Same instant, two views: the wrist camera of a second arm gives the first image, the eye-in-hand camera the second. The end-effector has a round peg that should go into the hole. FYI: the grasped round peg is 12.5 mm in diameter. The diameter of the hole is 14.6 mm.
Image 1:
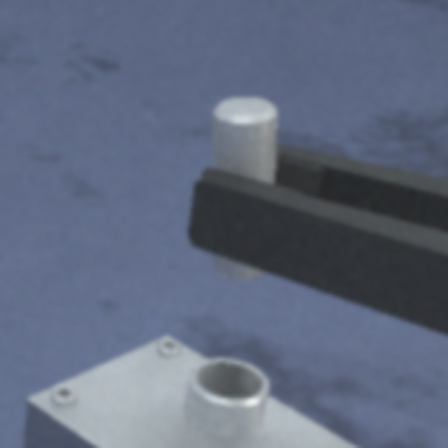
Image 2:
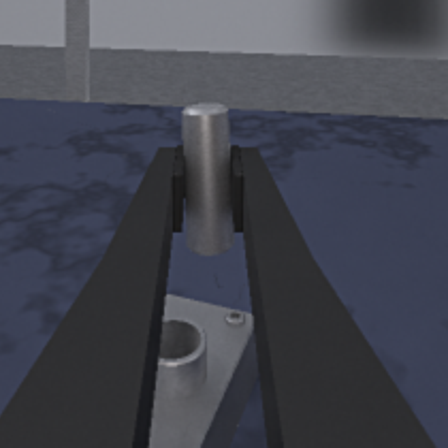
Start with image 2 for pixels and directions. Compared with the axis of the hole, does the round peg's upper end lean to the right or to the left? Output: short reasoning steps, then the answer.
Bottom at [210, 247]
30 mm back along its center line: [205, 129]
If it were straight, that would be at [210, 133]
The difference has a component of 4.6 px to the left
At about 3.79 px/mm, that's 4.6 / 3.79 = 1.2 mm
Its upper end leans asin(1.2 / 30) = 2° that way, so its bottom points to the right
Answer: Left
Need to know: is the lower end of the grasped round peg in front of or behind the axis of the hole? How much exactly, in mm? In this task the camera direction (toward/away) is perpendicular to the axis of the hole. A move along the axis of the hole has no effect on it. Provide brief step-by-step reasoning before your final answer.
Image 2: bottom at [210, 247], hole at [172, 338]
Image 1: bottom at [242, 269], hole at [229, 380]
Let g be the gap along the axis, d the offset away from image 2's camera, and s the offset to the right in image 2
s ≈ 9.8 mm
In image 2 it looks 19.5 mm out along the axis: 0.82 g + 0.57 d - 0.02 s = 19.5
In image 1 it looks -1.6 mm across the axis (right is positive): -0.97 d + 0.22 s = -1.6
Solving: g = 21.3 mm, d = 3.9 mm
Answer: 3.9 mm behind
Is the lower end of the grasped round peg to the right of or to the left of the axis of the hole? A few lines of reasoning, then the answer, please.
Bottom at [210, 247], hole at [172, 338]
Gap along the axis ≈ 21.2 mm
Pushed straight in, it lands at [210, 328]
Its miss has a component of 38.2 px to the right
Scale that way ≈ 3.88 px/mm
Offset = 38.2 / 3.88 = 9.8 mm
Answer: Right
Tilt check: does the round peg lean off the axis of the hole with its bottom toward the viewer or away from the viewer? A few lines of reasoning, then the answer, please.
If it were straight, the round peg would be seen about 62° from end-on
It's seen about 70° from end-on
Its upper end leans 70 - 62 = 8° away from the viewer, so its bottom points toward the viewer
Answer: Toward
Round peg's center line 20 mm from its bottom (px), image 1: [243, 181]
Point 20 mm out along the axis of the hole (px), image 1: [244, 298]
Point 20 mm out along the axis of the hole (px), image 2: [172, 260]
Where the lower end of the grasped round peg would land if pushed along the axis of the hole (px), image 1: [227, 353]
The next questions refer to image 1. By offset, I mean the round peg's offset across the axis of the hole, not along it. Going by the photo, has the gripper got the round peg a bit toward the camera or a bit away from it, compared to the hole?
A bit away from the camera, 10.5 mm.
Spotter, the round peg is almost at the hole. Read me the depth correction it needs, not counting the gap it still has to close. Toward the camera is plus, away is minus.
+10.5 mm
